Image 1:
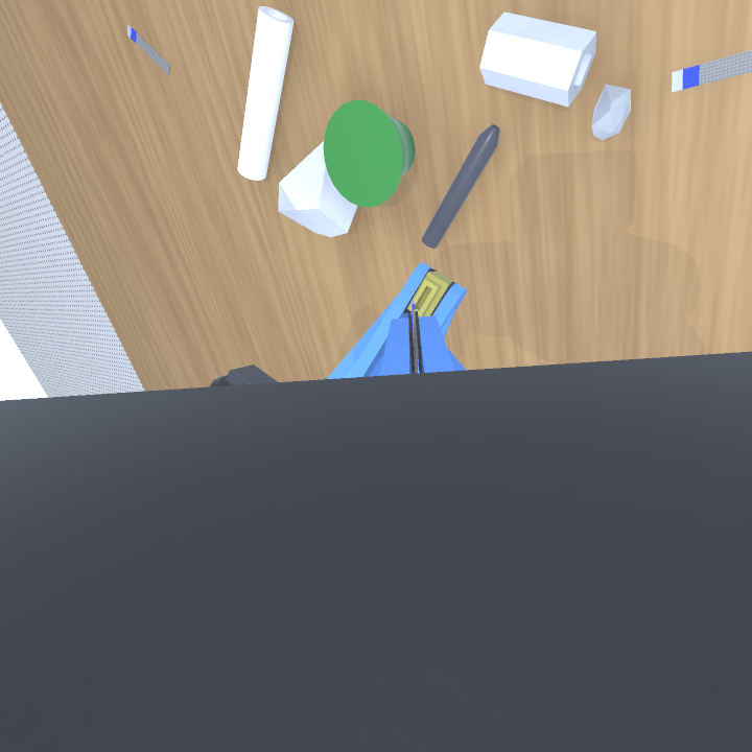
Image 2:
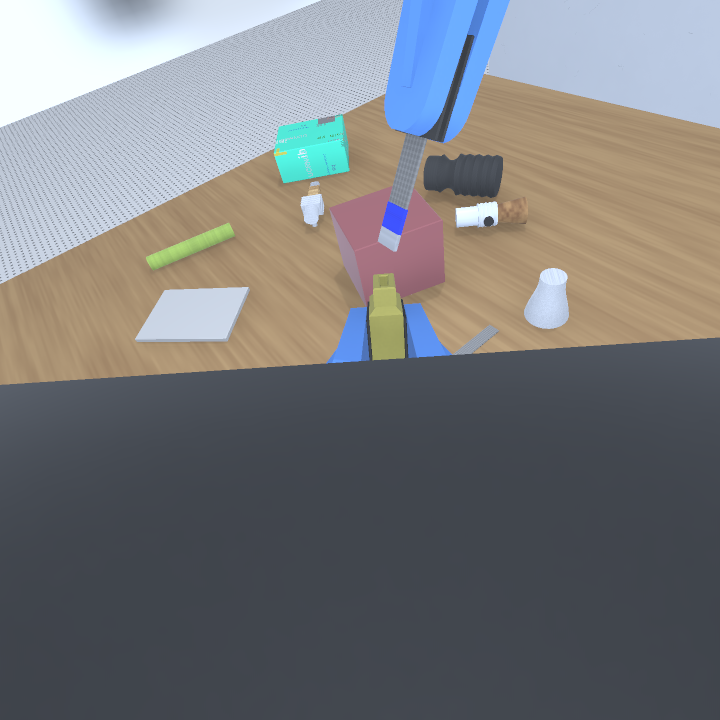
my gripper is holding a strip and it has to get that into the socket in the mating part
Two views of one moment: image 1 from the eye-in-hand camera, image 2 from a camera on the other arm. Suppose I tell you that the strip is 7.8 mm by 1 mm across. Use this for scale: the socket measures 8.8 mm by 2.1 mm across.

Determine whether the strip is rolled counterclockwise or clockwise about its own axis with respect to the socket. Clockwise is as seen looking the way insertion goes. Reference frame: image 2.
Counterclockwise

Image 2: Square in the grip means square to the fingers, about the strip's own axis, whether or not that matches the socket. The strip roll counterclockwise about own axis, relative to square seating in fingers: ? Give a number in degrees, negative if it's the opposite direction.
-4.2

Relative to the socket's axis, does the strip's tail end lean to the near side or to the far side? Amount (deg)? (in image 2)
Far side, 1.0°

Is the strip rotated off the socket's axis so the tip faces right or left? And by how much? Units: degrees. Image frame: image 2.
Left, 18.7°

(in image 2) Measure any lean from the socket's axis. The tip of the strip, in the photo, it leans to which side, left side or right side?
left

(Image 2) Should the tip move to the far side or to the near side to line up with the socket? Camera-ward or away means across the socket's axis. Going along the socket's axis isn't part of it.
Far side

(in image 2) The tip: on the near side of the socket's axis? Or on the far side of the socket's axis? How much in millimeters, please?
Near side, 3.7 mm

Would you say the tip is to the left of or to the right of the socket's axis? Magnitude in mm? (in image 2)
Right, 1.4 mm

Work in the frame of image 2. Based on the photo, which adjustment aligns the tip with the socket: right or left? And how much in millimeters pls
Left, 1.4 mm
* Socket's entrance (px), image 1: [422, 298]
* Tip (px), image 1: [413, 312]
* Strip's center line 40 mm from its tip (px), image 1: [415, 352]
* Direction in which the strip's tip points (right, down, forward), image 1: [0.04, -0.39, 0.92]
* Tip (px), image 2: [386, 246]
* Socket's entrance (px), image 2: [383, 280]
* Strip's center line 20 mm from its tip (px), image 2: [409, 160]
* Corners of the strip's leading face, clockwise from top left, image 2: [377, 241], [381, 241], [396, 251], [393, 251]
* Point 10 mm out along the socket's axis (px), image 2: [381, 242]
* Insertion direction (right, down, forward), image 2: [0.08, 0.88, 0.47]
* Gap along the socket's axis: 9.8 mm
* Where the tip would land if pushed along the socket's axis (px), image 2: [389, 284]
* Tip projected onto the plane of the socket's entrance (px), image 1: [420, 309]
